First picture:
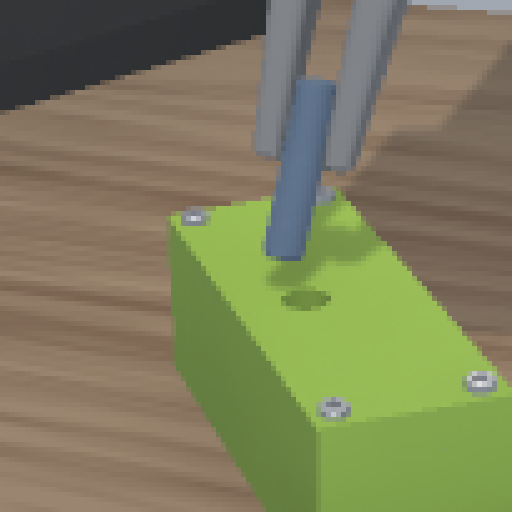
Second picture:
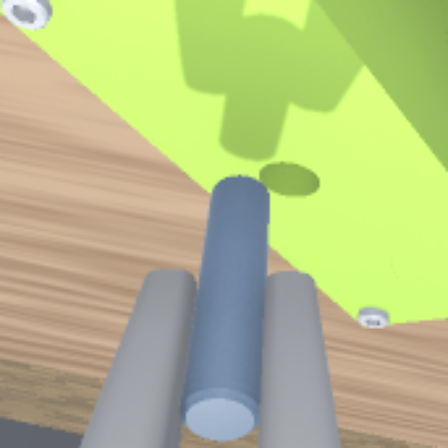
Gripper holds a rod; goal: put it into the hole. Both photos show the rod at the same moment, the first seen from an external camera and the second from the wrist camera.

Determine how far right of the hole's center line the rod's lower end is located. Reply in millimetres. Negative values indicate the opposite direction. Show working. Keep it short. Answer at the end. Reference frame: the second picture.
Leading end at (240, 195), hole at (289, 180)
Gap along the axis ≈ 7.6 mm
Pushed straight in, it lands at (249, 157)
Its miss has a component of 43.5 px left
Scale that way ≈ 5.86 px/mm
Offset = 43.5 / 5.86 = 7.4 mm
Answer: -7.4

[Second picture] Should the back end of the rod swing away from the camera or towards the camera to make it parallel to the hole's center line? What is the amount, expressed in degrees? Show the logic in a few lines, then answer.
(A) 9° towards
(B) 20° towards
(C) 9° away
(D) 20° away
If it were straight, the rod would be seen about 59° from end-on
It's seen about 39° from end-on
Its back end leans 59 - 39 = 20° towards the camera, so its leading end points away from the camera
Answer: D

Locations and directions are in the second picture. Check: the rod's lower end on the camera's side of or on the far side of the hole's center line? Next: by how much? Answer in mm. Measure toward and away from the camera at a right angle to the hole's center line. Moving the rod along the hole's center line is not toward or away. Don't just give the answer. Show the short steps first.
The second picture: leading end at (240, 195), hole at (289, 180)
The first picture: leading end at (282, 257), hole at (306, 299)
Let g be the gap along the axis, d the offset away from the second picture's camera, and s the offset to the right in the second picture
s ≈ -7.4 mm
In the second picture it looks 3.9 mm out along the axis: 0.84 g + 0.54 d + 0.02 s = 3.9
In the first picture it looks 9.9 mm out along the axis: 0.89 g - 0.42 d - 0.18 s = 9.9
Solving: g = 7.6 mm, d = -4.3 mm
Answer: 4.3 mm to the camera's side
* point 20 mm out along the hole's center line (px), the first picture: (304, 220)
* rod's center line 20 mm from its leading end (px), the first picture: (300, 172)
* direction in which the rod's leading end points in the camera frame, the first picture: [-0.14, 0.96, 0.26]
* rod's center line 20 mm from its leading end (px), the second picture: (232, 285)
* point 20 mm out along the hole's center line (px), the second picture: (269, 285)
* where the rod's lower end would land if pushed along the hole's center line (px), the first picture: (283, 287)

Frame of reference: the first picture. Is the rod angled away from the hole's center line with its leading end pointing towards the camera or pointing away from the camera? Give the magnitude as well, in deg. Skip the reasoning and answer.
16° towards

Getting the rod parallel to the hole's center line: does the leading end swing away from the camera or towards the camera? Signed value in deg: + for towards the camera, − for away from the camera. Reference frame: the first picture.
-16
